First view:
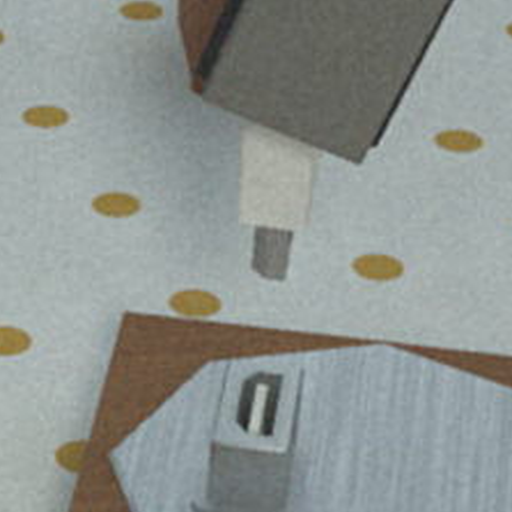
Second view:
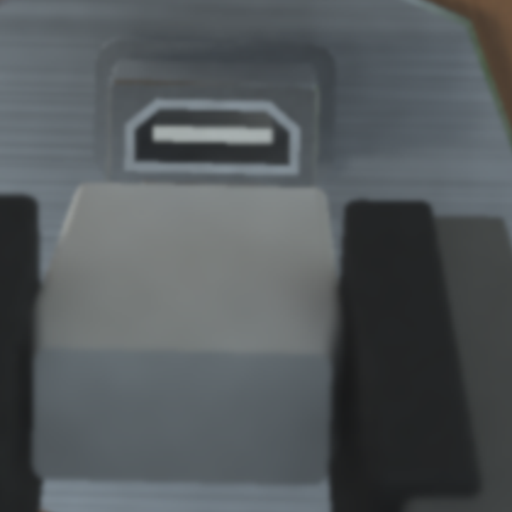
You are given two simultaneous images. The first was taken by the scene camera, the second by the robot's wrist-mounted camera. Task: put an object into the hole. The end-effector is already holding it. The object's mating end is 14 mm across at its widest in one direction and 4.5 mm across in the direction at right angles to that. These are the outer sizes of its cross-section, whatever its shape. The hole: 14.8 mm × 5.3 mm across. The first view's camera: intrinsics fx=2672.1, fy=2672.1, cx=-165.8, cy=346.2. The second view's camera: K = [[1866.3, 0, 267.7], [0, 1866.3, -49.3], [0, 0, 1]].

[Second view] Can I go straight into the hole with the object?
Yes. It's lined up and straight, so guide it straight in.
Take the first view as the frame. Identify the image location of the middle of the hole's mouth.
(258, 403)
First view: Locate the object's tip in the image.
(272, 251)
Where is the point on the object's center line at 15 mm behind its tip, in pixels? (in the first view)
(281, 151)
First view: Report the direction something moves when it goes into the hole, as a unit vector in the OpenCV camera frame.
[0.02, 0.83, 0.56]
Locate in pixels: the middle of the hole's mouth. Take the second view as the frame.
(212, 136)
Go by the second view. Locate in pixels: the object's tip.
(204, 208)
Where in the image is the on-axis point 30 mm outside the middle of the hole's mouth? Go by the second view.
(203, 226)
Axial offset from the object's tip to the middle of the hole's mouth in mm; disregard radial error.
24.2 mm
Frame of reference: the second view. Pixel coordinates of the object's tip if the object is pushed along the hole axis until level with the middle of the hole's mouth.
(211, 138)
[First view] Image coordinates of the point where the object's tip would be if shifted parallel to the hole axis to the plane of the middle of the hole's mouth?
(259, 403)
